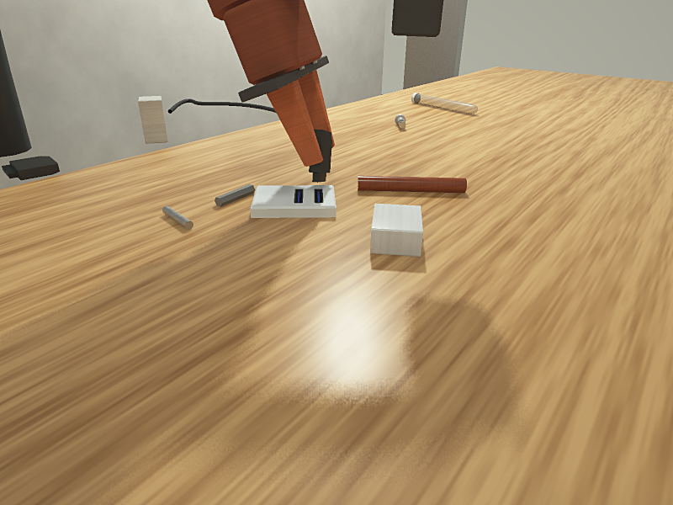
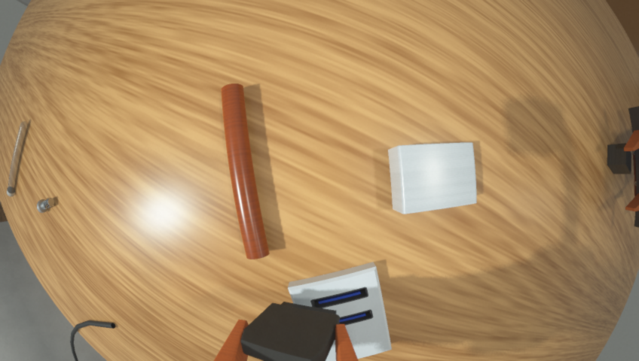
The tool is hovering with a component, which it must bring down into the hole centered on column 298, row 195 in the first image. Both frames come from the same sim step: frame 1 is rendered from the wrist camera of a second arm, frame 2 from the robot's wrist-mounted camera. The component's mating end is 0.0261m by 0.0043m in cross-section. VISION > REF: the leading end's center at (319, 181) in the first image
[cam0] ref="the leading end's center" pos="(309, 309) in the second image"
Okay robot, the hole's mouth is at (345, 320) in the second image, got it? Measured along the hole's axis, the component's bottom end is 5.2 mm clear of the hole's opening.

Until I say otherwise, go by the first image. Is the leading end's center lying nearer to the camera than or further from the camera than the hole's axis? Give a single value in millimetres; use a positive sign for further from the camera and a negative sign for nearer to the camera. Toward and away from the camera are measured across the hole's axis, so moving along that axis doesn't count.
+14.7

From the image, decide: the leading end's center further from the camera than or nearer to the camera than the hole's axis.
Further

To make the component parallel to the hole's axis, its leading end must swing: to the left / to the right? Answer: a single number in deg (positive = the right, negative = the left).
+4.3

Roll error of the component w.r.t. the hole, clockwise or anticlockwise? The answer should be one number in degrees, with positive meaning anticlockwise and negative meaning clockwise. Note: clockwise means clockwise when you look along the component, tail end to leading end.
-14.4

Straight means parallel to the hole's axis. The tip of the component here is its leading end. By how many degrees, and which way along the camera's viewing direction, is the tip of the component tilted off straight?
16.6° toward the camera

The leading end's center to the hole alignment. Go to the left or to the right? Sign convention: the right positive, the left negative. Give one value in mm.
-14.9

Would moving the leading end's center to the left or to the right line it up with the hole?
Left
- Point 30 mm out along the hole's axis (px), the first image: (297, 154)
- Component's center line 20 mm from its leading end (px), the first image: (321, 153)
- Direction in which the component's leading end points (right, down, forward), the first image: [-0.07, 0.98, 0.18]
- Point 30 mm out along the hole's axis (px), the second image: (352, 359)
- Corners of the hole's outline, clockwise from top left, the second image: (319, 322), (370, 310), (371, 317), (321, 329)
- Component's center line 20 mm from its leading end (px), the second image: (292, 333)
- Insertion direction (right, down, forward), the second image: [0.00, -0.02, 1.00]
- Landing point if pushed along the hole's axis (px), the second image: (309, 304)
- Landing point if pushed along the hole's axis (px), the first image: (319, 188)

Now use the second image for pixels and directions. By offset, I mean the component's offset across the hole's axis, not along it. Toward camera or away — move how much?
11.6 mm away from the camera.

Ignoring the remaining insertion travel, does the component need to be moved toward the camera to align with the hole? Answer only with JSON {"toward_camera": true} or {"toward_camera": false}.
{"toward_camera": false}

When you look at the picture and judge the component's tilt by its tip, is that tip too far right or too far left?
The tip is too far right.

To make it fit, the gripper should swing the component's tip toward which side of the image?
Left
